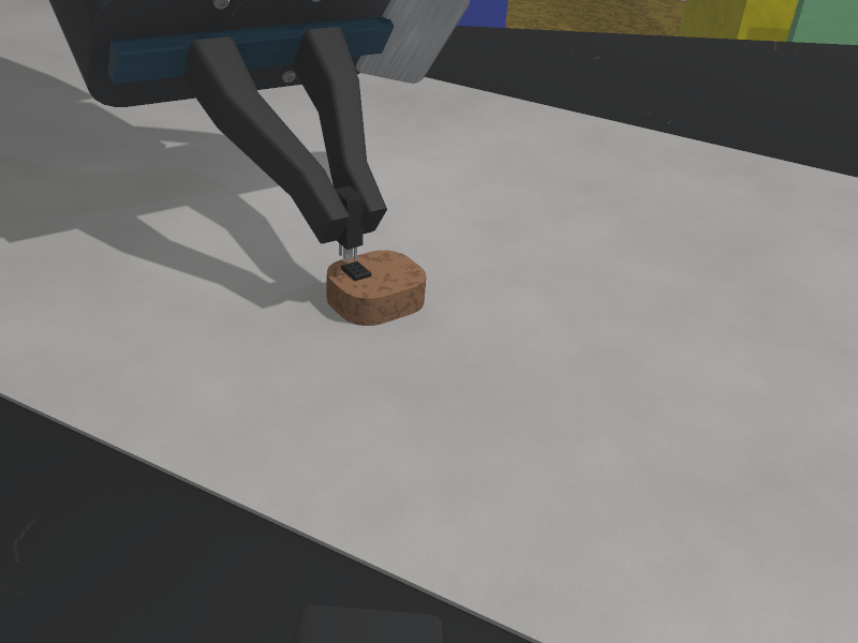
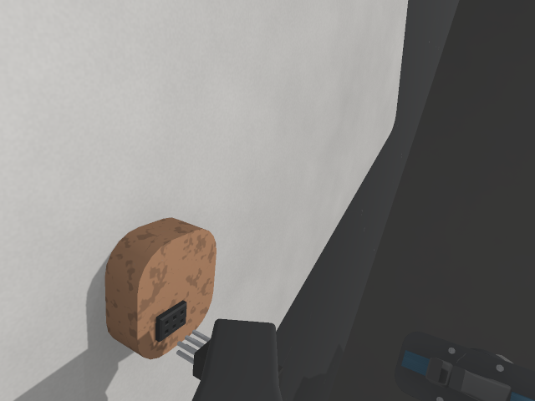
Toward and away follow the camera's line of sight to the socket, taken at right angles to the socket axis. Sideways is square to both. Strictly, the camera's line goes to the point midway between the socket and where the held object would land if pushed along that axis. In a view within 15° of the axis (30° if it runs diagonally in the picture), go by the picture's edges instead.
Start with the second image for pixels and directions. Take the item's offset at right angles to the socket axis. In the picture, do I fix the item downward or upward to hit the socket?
Fix it upward in the picture.
